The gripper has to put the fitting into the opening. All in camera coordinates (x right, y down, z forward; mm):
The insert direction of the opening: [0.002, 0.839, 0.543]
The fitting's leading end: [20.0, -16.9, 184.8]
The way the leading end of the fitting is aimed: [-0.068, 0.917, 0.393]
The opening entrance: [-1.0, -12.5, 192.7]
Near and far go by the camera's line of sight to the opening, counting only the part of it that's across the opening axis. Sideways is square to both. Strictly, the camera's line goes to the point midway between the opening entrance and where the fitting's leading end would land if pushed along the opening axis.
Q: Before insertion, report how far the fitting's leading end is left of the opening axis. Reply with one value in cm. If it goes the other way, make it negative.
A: -2.13
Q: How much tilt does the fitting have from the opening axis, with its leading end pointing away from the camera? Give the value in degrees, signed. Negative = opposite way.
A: -10
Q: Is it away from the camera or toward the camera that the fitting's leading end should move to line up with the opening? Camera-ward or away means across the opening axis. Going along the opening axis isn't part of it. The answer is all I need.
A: away
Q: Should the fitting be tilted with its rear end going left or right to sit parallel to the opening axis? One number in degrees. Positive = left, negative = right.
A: +4
